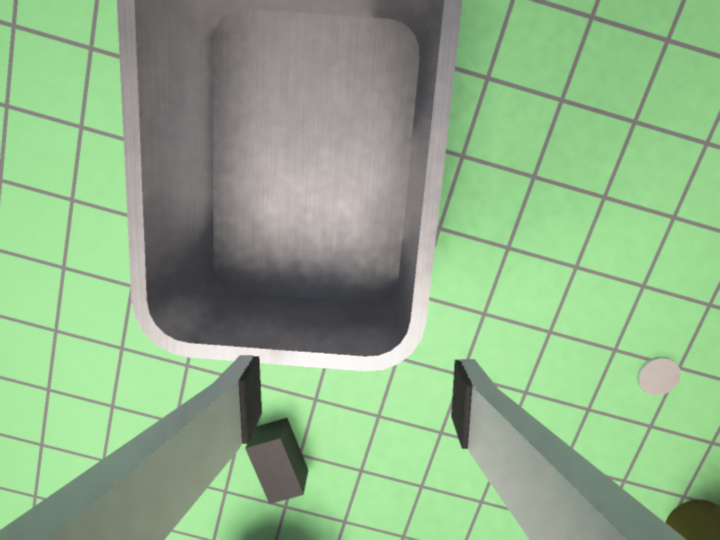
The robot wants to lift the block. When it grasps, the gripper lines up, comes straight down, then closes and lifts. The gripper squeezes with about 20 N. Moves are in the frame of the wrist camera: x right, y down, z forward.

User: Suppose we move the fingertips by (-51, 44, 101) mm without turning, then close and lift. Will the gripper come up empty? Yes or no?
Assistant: Yes
